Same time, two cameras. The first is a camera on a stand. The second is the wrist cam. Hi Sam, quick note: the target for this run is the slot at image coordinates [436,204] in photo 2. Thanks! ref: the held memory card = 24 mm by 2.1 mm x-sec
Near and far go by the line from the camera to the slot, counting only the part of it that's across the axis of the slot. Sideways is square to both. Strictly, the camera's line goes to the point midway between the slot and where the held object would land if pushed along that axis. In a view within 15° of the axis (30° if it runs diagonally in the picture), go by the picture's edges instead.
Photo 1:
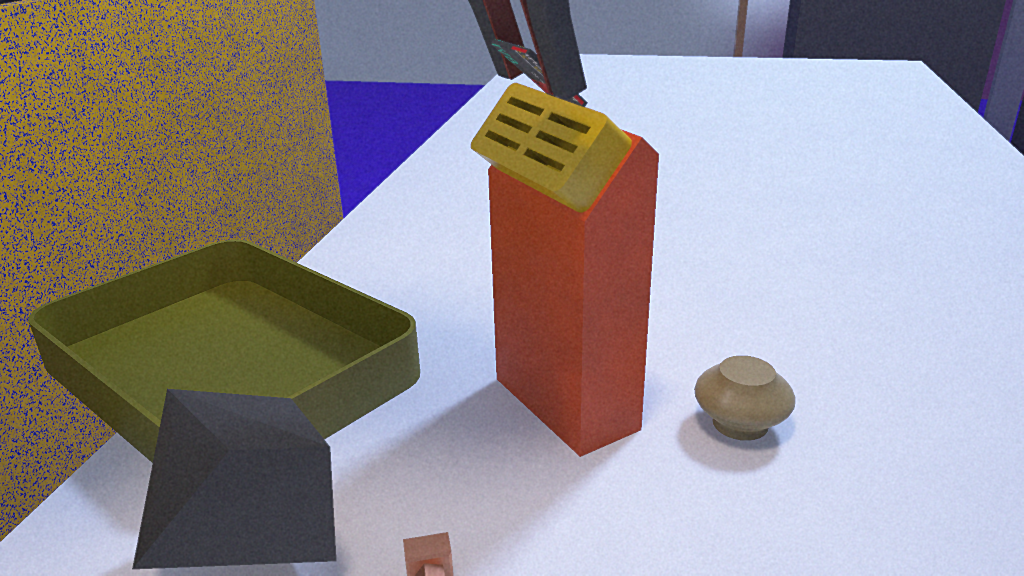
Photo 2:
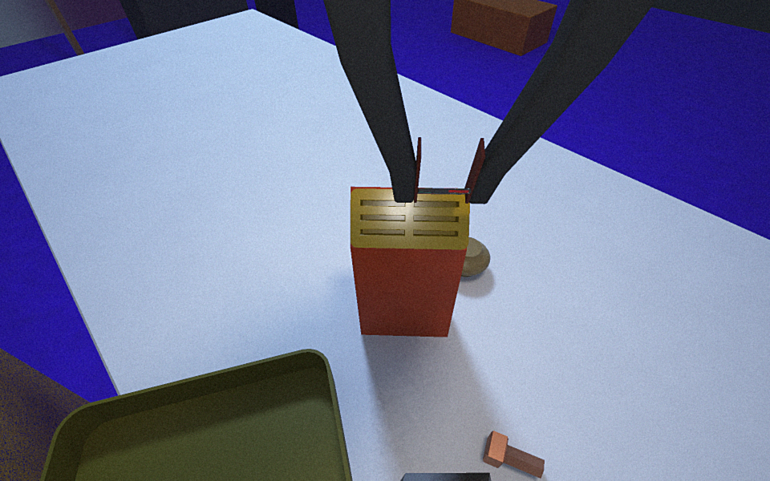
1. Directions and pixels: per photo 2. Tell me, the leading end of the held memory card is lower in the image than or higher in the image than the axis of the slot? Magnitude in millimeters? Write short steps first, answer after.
Leading end at (438, 192), slot at (436, 204)
Gap along the axis ≈ 6.5 mm
Pushed straight in, it lands at (437, 192)
Its miss has a component of 11.4 px toward the top of the picture
Scale that way ≈ 1.8 px/mm
Offset = 11.4 / 1.8 = 6.3 mm
=> 6.3 mm higher
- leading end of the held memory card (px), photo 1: (567, 98)
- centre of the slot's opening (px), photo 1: (567, 122)
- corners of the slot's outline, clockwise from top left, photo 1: (551, 111), (590, 126), (585, 134), (546, 118)
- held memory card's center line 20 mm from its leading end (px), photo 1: (532, 66)
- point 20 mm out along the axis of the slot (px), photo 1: (534, 91)
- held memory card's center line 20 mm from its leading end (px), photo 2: (442, 191)
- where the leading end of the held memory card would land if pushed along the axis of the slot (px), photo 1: (577, 108)
